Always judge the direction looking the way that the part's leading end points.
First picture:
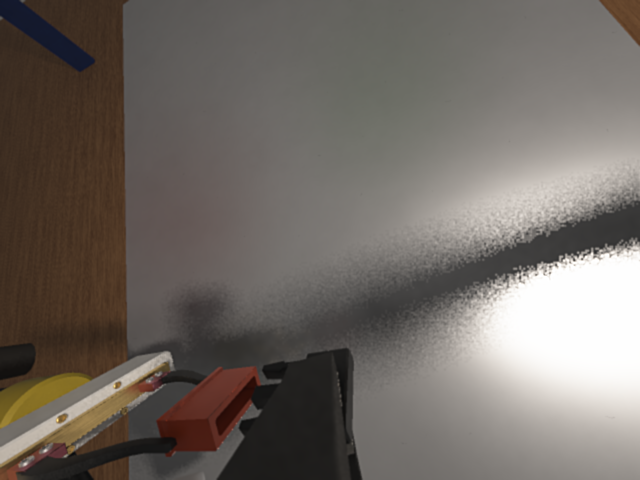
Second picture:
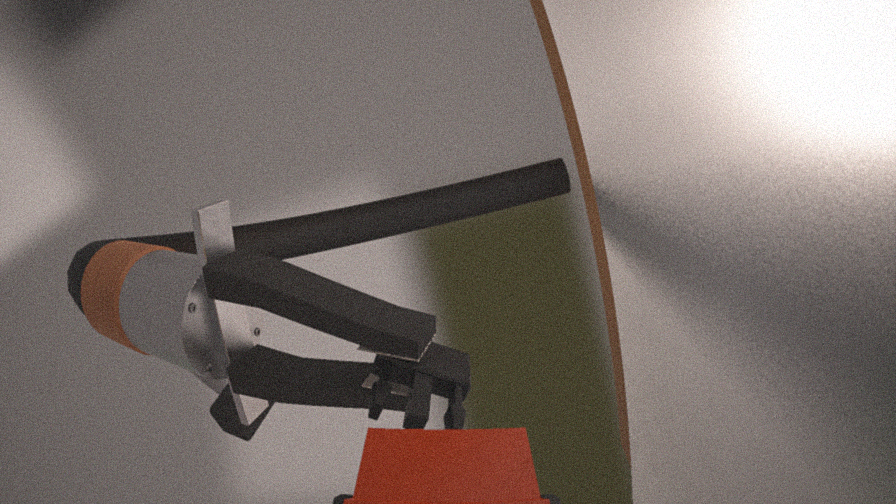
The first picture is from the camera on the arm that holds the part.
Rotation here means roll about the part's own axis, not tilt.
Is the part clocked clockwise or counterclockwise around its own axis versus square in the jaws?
counterclockwise

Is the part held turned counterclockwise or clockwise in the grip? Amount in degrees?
counterclockwise, 21 degrees
